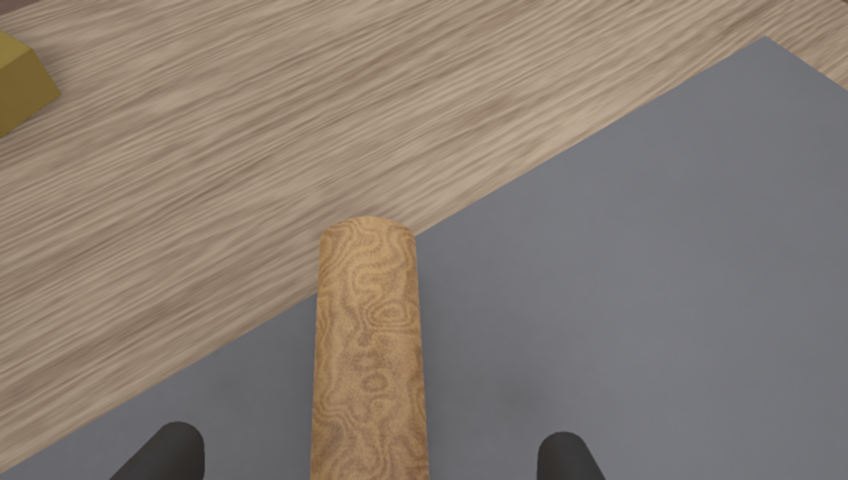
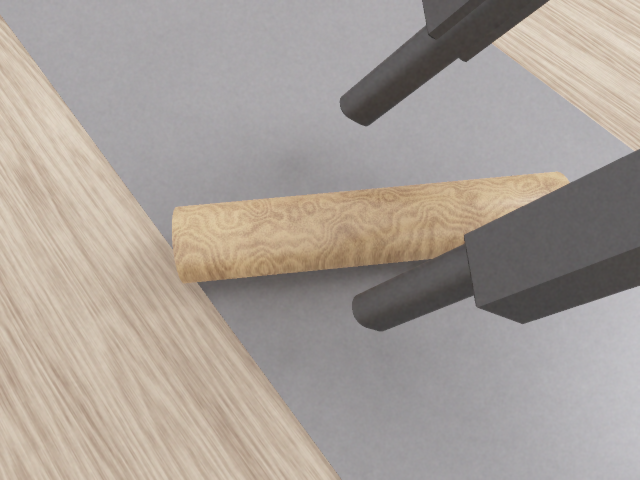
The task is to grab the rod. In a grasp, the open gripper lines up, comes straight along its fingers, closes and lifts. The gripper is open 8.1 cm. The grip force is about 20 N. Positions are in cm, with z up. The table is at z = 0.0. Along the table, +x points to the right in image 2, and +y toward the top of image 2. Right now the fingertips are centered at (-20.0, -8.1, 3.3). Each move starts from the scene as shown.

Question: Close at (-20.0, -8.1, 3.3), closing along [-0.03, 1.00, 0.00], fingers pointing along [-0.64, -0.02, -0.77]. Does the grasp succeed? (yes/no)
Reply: no

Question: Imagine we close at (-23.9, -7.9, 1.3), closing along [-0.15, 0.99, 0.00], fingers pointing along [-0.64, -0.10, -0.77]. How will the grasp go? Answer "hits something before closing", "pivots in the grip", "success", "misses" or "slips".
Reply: success

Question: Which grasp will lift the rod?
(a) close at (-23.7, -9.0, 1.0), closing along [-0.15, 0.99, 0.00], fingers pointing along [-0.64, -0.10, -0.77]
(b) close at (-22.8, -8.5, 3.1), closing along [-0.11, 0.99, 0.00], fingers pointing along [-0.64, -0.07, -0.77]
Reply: (a)

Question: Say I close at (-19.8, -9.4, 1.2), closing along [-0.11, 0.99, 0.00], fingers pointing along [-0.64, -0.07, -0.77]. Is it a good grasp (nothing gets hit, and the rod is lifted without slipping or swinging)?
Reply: Yes

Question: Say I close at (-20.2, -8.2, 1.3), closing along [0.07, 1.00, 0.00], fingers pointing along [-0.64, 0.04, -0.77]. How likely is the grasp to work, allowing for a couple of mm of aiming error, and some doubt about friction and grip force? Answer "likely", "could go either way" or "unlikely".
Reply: likely

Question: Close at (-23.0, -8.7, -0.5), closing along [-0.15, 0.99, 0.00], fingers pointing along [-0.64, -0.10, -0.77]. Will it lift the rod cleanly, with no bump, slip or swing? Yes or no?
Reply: No

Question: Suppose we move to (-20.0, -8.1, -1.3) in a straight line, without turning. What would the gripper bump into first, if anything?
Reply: The table

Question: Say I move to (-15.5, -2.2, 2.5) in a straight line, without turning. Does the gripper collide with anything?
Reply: Yes

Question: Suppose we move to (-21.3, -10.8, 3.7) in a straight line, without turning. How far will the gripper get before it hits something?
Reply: All the way

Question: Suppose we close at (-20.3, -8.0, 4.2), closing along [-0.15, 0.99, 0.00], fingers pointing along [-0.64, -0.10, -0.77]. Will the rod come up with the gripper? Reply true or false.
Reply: false
